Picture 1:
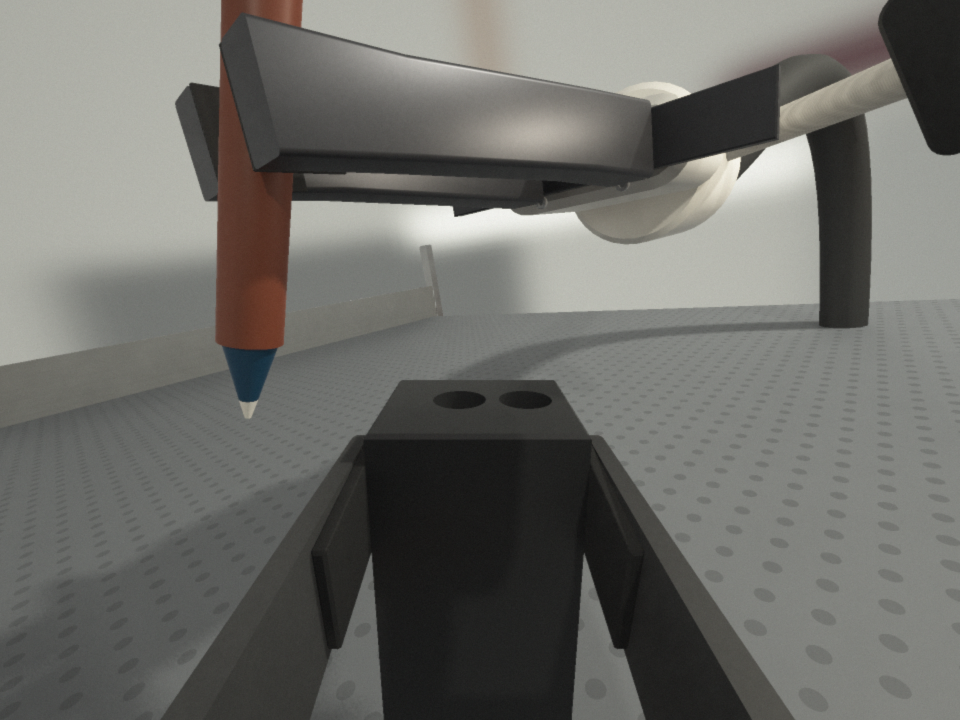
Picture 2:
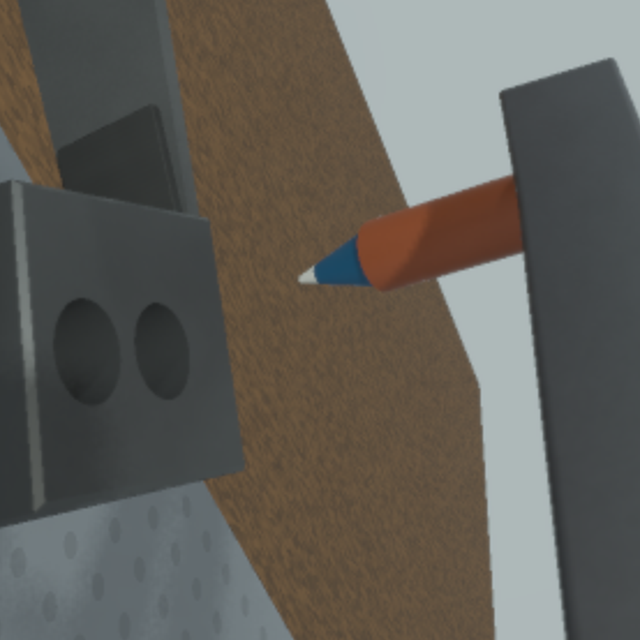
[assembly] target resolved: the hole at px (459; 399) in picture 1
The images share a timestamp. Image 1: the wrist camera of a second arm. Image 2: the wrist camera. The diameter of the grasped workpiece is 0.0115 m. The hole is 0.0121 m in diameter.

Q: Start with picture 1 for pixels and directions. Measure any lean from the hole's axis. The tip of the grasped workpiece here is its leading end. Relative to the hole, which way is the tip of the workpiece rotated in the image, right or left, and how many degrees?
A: Left, 9.0 degrees
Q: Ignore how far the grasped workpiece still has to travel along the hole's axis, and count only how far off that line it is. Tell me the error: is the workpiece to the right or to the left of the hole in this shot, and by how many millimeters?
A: To the left, 43.5 millimeters
